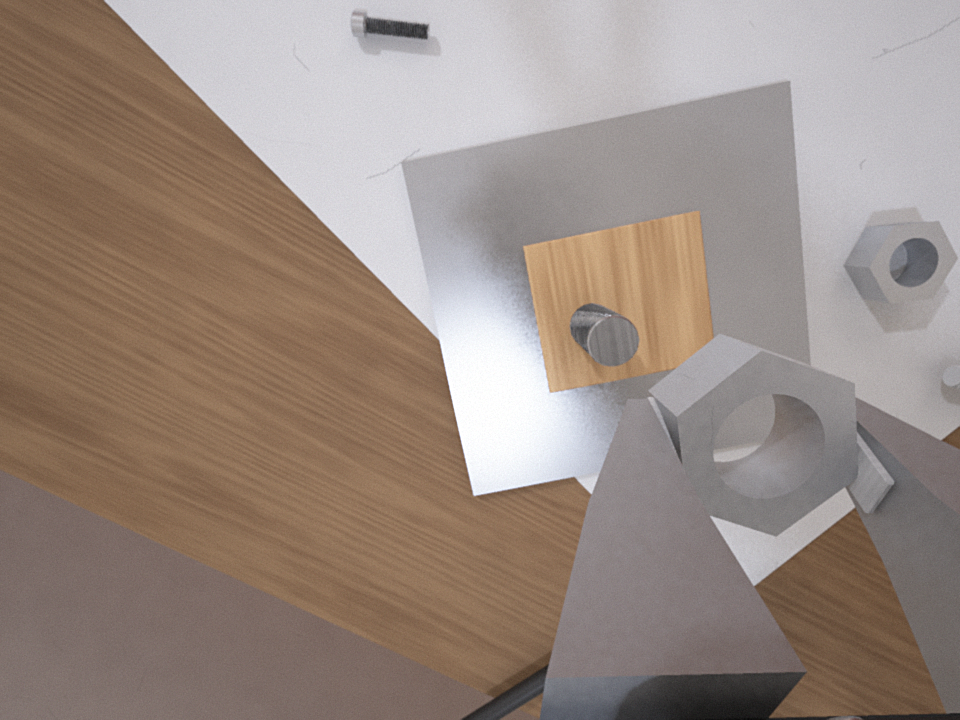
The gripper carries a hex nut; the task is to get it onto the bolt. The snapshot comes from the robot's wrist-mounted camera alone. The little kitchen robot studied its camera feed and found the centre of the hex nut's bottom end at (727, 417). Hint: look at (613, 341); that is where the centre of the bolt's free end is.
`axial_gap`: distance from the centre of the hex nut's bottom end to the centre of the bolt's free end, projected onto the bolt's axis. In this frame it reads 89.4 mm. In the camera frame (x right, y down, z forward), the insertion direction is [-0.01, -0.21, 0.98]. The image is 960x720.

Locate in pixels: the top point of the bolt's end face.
(614, 317)
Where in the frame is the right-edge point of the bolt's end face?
(637, 341)
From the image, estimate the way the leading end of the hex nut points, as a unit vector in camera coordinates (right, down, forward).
[-0.02, -0.23, 0.97]
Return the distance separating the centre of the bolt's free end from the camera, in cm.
21.1 cm
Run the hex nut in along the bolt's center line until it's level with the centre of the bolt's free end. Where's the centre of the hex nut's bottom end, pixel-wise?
(619, 341)
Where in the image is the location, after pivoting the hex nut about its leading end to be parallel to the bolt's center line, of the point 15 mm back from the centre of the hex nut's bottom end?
(763, 442)
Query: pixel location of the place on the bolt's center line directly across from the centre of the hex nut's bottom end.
(717, 418)
